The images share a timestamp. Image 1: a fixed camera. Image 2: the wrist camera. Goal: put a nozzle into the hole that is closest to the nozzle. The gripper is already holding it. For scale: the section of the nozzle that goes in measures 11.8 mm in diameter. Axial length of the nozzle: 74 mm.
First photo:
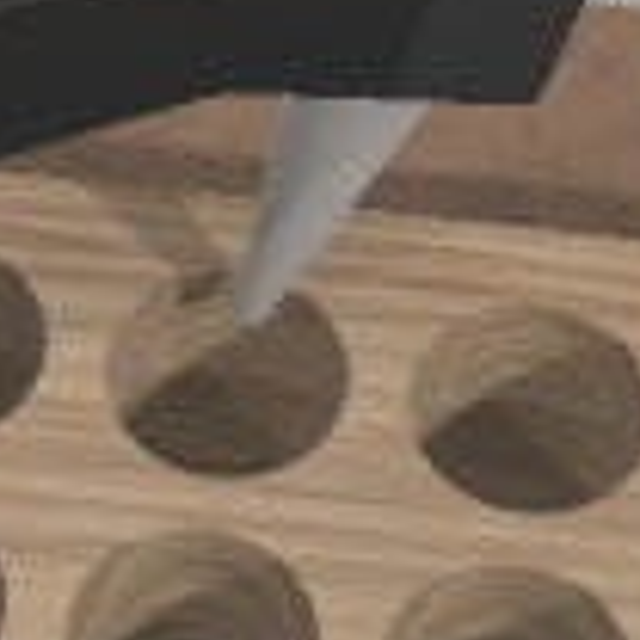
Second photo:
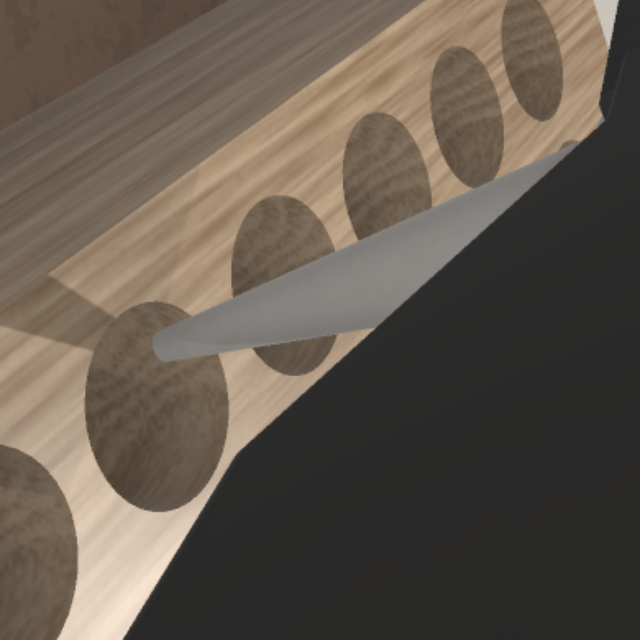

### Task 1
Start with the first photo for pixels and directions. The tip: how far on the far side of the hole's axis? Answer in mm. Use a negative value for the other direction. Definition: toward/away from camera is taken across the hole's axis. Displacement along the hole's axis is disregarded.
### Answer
+4.3
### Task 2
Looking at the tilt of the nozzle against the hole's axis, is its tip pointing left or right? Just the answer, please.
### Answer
Left
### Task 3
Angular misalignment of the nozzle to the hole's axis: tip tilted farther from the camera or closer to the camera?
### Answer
Closer
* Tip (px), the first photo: (250, 308)
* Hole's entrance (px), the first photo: (226, 373)
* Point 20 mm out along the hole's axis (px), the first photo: (238, 198)
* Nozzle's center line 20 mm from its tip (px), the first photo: (337, 127)
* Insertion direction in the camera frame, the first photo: [0.03, 0.53, 0.85]
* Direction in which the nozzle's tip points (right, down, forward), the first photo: [-0.20, 0.54, 0.82]
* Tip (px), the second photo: (161, 347)
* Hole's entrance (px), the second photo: (161, 405)
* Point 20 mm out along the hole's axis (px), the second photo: (388, 376)
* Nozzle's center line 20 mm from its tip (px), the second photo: (405, 273)
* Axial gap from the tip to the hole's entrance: 1.3 mm
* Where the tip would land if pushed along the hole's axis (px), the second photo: (146, 349)
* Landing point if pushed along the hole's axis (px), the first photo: (249, 319)
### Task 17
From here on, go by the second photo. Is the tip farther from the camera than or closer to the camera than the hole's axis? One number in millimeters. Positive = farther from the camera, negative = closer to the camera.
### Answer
-1.0
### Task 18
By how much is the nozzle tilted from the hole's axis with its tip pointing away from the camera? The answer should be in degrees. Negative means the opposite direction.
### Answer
-10.1
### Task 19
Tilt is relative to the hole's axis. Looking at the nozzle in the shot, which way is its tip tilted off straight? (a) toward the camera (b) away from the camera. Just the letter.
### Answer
a
